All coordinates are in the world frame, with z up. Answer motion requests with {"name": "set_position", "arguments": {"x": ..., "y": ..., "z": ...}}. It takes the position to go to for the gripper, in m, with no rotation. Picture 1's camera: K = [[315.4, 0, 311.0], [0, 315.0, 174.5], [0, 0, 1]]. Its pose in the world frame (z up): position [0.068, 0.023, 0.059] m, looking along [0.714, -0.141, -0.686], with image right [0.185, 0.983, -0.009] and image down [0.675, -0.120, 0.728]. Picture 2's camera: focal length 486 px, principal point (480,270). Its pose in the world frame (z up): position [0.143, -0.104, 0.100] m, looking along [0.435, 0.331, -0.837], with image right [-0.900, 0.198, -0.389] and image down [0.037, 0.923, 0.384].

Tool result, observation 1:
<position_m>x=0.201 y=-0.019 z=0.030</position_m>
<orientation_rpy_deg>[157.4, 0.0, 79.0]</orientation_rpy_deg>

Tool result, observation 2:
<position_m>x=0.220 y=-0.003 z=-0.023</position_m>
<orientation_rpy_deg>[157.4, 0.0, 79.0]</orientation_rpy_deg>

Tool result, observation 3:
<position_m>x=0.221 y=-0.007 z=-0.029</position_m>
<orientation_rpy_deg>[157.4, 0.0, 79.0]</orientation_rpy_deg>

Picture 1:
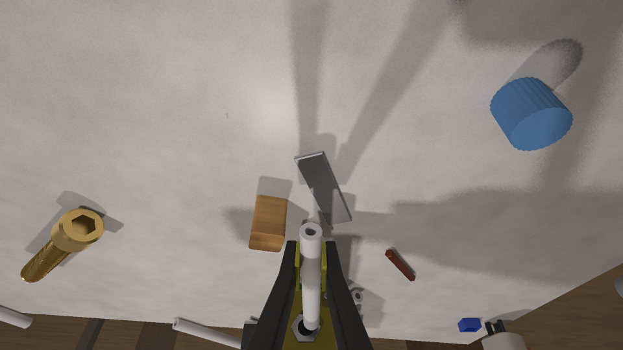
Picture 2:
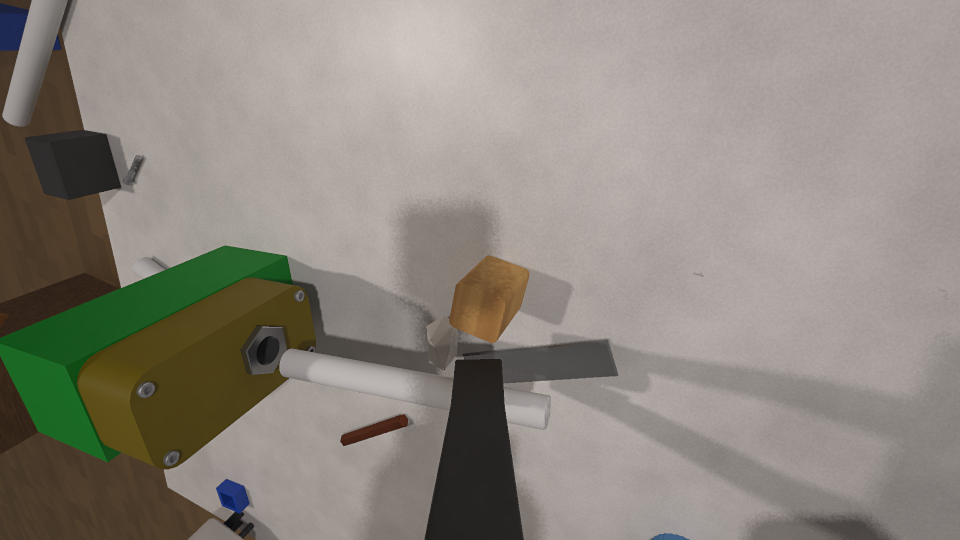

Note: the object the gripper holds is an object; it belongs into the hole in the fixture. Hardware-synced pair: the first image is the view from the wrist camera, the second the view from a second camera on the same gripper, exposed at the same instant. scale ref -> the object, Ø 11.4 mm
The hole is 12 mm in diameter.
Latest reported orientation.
[157.4, 0.0, 79.0]
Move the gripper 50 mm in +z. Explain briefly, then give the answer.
Now at x=0.221 y=-0.007 z=-0.029
Move by x=0.000 y=0.000 z=0.050
x: 0.221 + 0.000 = 0.221
y: -0.007 + 0.000 = -0.007
z: -0.029 + 0.050 = 0.021
=> {"name": "set_position", "arguments": {"x": 0.221, "y": -0.007, "z": 0.021}}
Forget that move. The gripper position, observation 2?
x=0.220 y=-0.003 z=-0.023
